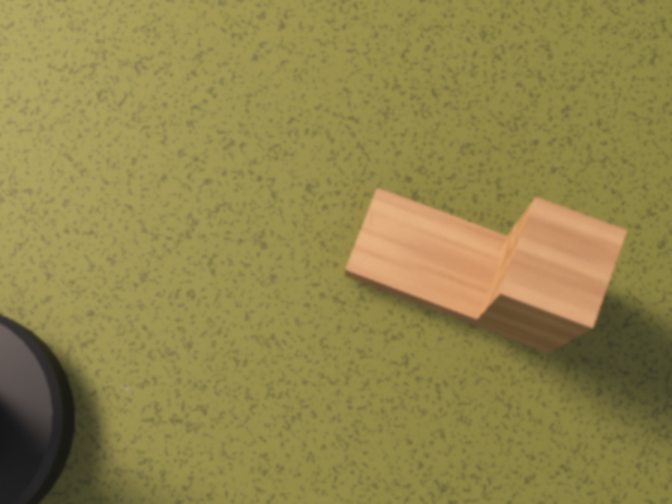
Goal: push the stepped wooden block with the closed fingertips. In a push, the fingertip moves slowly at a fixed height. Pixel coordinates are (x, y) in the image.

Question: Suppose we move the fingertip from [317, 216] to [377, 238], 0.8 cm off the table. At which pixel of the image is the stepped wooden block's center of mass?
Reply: [511, 275]

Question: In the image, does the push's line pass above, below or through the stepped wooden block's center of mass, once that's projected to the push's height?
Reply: Through it

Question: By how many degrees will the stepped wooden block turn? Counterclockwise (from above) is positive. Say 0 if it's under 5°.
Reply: 0
